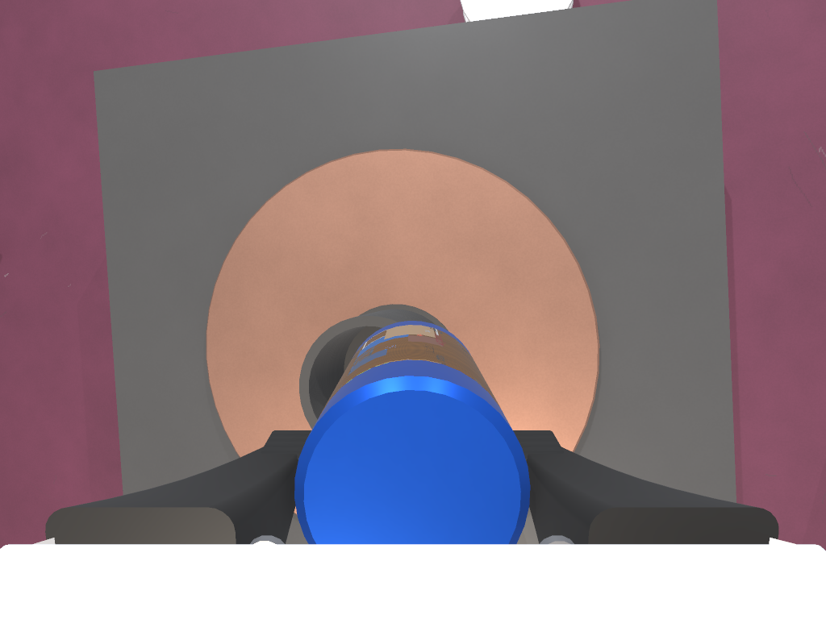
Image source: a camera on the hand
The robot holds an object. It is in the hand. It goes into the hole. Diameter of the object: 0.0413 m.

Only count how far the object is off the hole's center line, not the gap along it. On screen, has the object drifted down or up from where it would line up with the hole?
Up
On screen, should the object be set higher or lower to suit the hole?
lower
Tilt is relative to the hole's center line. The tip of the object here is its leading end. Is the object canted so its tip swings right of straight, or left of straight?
Left
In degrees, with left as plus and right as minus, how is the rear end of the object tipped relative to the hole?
-10°
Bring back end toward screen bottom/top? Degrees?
Toward screen top, 2°
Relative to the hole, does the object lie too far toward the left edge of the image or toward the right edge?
It lies too far toward the right edge.
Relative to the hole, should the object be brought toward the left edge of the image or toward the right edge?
It should be brought toward the left edge.
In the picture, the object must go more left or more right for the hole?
More left
